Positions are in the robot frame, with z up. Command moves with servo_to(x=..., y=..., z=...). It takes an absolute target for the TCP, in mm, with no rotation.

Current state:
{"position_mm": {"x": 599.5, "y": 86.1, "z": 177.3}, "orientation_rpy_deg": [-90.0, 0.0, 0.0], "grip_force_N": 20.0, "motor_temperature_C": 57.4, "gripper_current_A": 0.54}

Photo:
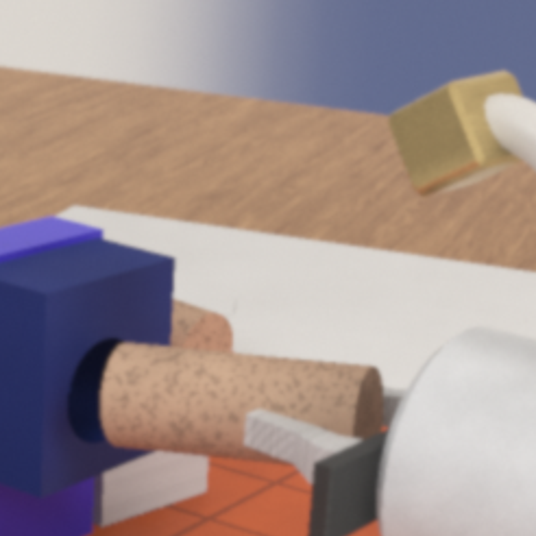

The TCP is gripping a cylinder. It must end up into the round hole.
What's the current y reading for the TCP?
86.1
